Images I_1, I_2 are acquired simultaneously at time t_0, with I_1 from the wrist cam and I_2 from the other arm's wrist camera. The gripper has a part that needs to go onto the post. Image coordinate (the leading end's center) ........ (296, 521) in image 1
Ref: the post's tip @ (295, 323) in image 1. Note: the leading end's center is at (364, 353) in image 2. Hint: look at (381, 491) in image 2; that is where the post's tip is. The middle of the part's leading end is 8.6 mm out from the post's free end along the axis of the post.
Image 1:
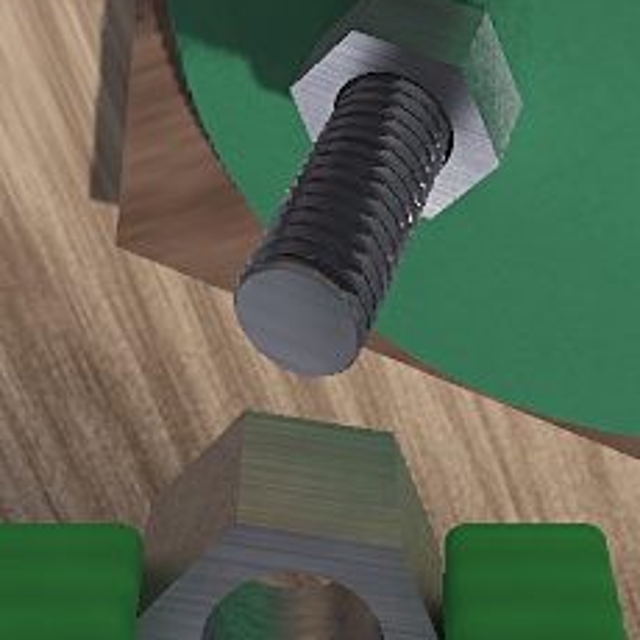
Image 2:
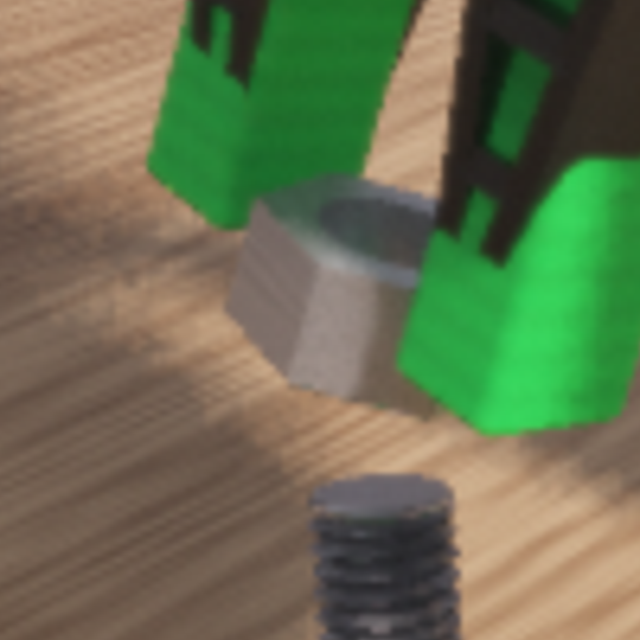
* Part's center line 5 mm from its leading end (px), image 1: (293, 611)
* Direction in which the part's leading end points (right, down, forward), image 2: [-0.29, 0.93, 0.23]
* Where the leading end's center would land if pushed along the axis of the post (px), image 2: (374, 515)
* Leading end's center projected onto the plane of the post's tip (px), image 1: (353, 385)
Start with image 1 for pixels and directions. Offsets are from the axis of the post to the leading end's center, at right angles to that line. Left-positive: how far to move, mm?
4.3 mm
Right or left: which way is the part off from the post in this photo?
It's off to the right.
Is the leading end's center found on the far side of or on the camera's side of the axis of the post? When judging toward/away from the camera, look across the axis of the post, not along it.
Far side
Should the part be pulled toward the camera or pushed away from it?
pulled
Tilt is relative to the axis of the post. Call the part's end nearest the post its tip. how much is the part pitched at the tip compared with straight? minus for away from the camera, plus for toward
-13°
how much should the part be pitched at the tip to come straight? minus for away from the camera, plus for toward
+13°
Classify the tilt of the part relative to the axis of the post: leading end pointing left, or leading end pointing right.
Left
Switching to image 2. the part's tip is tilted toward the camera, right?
no
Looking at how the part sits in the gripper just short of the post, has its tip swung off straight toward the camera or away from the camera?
Its tip has swung 12° away from the camera.
